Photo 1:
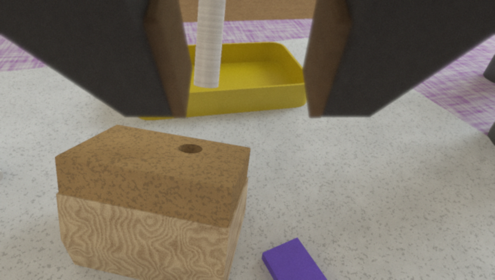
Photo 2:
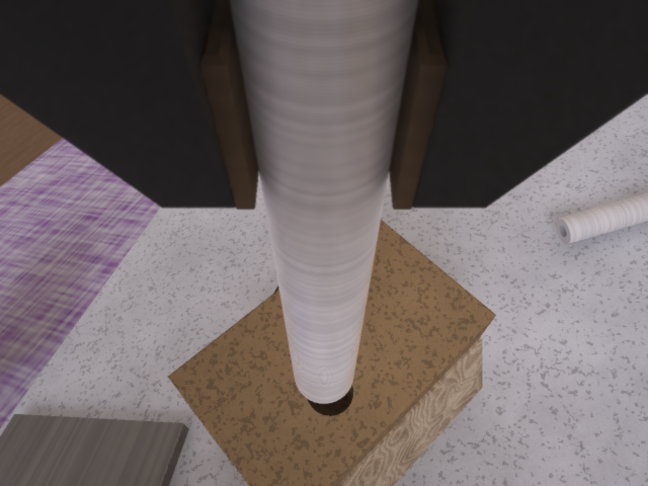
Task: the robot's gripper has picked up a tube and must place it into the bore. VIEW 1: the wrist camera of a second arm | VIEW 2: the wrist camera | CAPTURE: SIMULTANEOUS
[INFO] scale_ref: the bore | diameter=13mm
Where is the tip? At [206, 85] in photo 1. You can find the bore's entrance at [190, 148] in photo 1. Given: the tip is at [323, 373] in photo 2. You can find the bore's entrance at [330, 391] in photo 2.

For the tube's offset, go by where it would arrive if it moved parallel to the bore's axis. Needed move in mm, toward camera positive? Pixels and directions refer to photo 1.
2 mm
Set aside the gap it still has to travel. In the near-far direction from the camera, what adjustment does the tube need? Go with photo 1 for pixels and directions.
Move it nearer the camera.
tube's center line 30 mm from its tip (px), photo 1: [210, 23]
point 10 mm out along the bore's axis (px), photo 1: [191, 131]
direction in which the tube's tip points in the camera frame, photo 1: [-0.12, 0.93, 0.35]
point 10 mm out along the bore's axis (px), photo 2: [330, 380]
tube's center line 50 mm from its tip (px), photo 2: [323, 243]
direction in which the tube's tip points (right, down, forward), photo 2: [0.00, 0.54, 0.84]
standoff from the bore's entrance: 35 mm
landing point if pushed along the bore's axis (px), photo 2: [323, 413]
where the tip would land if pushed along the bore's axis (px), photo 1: [201, 148]
